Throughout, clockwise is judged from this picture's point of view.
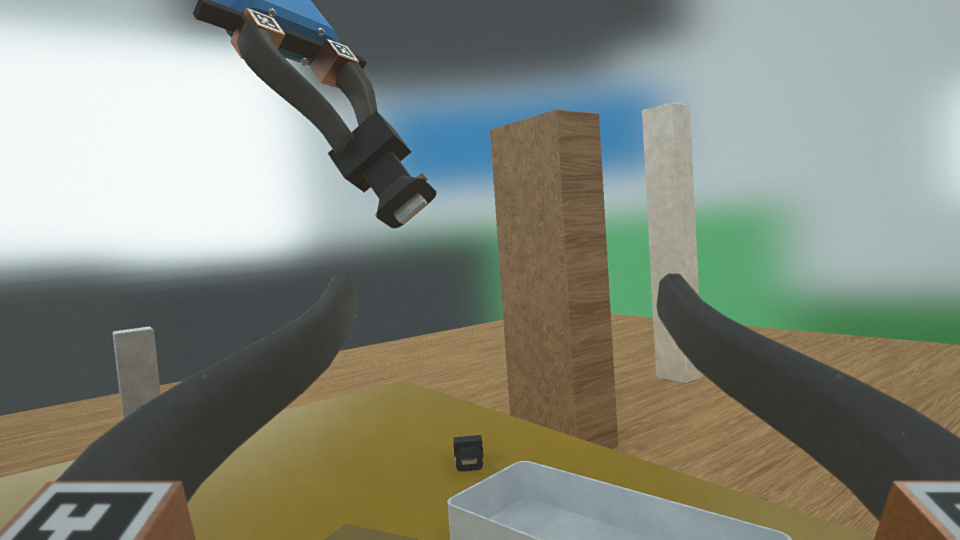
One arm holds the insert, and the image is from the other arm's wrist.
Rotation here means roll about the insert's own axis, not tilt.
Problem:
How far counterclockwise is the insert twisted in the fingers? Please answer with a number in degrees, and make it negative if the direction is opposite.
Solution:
-22
